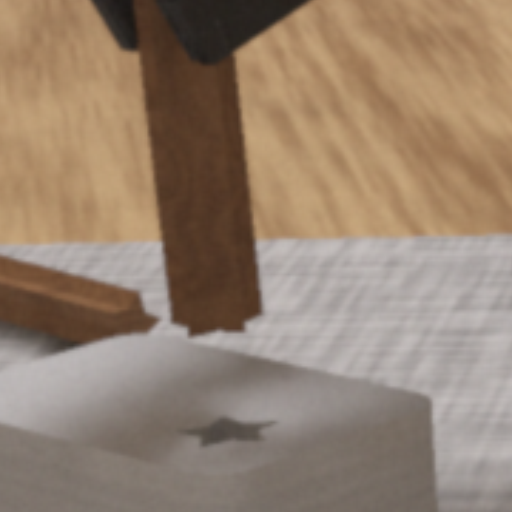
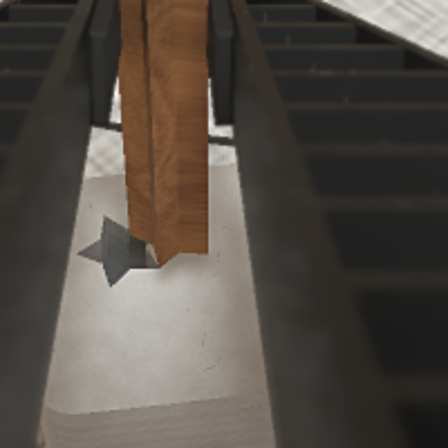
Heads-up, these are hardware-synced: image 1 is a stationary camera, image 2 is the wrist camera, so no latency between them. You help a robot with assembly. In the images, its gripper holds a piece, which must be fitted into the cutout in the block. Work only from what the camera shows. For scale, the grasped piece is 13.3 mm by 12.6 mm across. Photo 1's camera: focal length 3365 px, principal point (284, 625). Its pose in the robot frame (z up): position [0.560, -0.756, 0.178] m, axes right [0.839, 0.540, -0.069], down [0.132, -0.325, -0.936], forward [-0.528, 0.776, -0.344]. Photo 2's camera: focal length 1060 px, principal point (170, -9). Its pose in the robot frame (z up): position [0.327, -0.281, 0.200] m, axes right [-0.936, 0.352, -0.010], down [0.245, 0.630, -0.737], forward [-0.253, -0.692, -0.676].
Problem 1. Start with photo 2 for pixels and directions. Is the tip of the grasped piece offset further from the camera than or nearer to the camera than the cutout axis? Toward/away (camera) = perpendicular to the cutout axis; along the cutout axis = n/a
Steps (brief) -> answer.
Photo 2: leading end at (172, 233), cutout at (121, 249)
Photo 1: leading end at (217, 323), cutout at (228, 431)
Let g be the gap along the axis, d the offset away from photo 2's camera, and s the offset to the right in photo 2
s ≈ 8.8 mm
In photo 2 it looks 1.7 mm out along the axis: 0.56 g + 0.83 d - 0.03 s = 1.7
In photo 1 it looks 15.4 mm out along the axis: 0.96 g - 0.18 d + 0.23 s = 15.4
Solving: g = 12.8 mm, d = -6.2 mm
Answer: nearer

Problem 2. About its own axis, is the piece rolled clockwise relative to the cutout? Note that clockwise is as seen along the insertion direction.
yes

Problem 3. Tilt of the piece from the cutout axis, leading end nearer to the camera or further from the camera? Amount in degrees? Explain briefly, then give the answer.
If it were straight, the piece would be seen about 35° from end-on
It's seen about 37° from end-on
Its tail end leans 37 - 35 = 2° further from the camera, so its leading end points nearer to the camera
Answer: nearer, 2 degrees

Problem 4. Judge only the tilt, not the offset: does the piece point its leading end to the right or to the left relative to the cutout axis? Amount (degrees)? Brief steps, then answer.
Leading end at (172, 233)
30 mm back along its center line: (168, 104)
If it were straight, that would be at (170, 111)
The difference has a component of 1.8 px to the left
At about 6.96 px/mm, that's 1.8 / 6.96 = 0.3 mm
Its tail end leans asin(0.3 / 30) = 1° that way, so its leading end points to the right
Answer: right, 1 degree

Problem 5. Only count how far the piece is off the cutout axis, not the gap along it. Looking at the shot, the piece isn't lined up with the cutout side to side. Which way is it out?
Right
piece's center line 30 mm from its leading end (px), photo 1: (193, 118)
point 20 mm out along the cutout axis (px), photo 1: (217, 293)
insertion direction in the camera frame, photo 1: [0.07, 0.94, 0.34]
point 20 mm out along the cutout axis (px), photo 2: (116, 178)
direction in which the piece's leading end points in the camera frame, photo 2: [0.02, 0.77, 0.64]
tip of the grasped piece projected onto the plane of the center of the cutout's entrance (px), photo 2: (173, 277)
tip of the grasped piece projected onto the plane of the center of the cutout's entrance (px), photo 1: (224, 410)

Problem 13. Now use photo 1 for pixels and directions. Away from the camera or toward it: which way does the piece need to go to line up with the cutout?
toward

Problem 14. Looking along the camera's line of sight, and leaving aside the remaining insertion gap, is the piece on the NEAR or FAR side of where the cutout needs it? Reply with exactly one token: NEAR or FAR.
FAR

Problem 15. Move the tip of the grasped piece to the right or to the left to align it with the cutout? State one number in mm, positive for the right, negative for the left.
0.4

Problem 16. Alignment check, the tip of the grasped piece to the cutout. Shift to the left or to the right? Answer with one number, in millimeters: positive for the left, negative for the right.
-0.4

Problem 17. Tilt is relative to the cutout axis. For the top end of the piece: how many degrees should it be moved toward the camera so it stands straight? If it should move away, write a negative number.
-2°

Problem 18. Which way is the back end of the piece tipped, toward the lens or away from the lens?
Toward the lens
